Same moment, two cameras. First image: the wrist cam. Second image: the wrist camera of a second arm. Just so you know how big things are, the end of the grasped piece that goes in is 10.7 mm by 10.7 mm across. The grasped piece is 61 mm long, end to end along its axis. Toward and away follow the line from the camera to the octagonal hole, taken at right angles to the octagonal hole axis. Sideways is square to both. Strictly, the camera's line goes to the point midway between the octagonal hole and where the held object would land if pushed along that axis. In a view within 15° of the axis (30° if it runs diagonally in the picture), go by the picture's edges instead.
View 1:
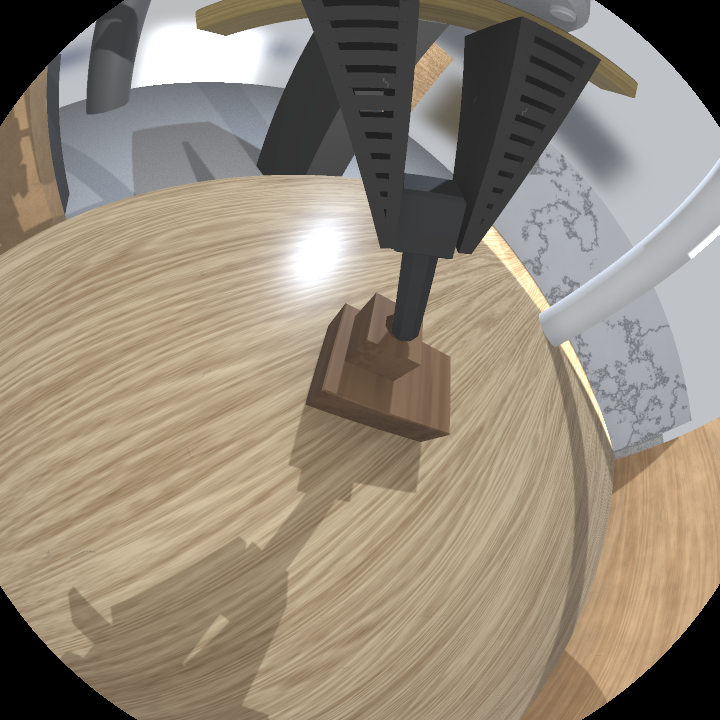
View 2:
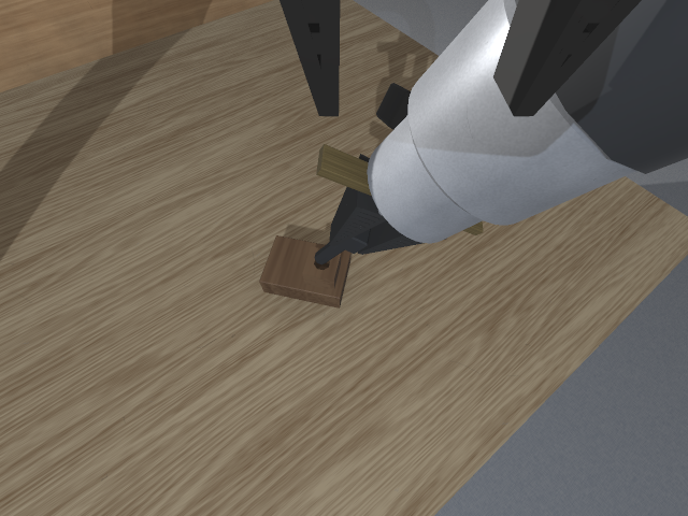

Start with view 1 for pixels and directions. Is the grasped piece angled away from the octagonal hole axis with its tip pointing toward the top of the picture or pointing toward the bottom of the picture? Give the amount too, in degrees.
down, 25 deg
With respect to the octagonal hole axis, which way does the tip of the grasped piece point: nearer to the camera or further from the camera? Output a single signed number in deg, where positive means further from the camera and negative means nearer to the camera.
15
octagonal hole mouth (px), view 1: [398, 327]
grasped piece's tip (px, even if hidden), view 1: [405, 331]
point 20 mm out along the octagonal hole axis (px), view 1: [429, 301]
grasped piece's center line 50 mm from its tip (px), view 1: [426, 218]
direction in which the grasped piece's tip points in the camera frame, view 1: [0.00, 0.56, 0.83]
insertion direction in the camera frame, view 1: [-0.46, 0.40, 0.79]
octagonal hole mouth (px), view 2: [322, 262]
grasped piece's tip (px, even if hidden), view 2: [320, 258]
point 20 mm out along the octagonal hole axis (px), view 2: [321, 250]
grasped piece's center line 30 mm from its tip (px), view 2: [337, 245]
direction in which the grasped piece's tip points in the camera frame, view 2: [-0.46, 0.31, 0.84]
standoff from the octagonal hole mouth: 2.5 mm
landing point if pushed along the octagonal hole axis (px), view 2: [320, 259]
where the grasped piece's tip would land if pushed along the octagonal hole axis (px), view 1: [401, 334]
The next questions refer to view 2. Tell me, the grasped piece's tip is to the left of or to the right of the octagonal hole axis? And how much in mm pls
left, 0.9 mm
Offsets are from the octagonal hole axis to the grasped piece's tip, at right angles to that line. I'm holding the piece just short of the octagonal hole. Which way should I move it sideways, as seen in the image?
Right.
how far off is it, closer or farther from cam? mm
farther, 3.0 mm
